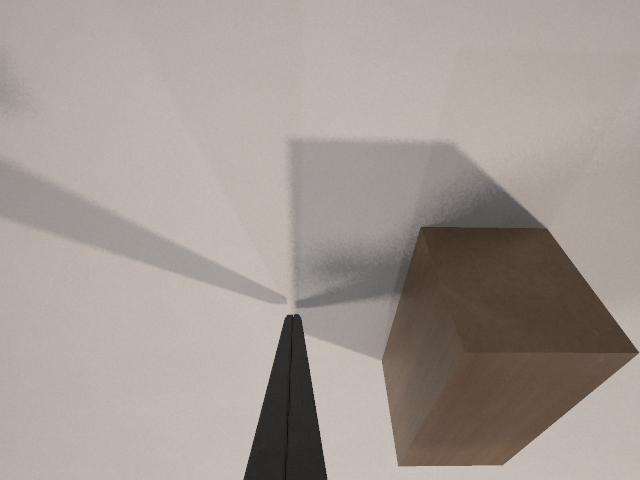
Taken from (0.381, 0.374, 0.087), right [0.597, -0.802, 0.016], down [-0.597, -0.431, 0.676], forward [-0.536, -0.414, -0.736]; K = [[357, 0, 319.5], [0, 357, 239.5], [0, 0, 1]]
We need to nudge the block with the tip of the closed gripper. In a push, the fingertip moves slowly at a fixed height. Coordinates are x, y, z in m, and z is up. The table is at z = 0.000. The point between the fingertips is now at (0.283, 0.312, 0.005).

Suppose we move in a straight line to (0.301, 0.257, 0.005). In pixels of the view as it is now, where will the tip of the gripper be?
(424, 341)

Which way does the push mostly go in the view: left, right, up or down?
right

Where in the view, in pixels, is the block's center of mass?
(465, 358)

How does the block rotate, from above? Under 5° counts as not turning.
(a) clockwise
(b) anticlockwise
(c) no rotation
b
